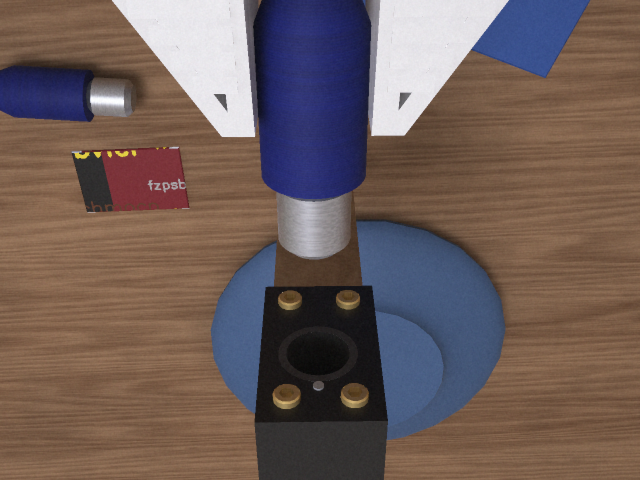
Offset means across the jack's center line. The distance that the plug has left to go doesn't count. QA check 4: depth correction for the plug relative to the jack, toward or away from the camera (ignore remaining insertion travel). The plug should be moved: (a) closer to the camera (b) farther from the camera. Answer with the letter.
b
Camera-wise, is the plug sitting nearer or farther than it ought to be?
nearer
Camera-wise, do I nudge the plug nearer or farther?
farther
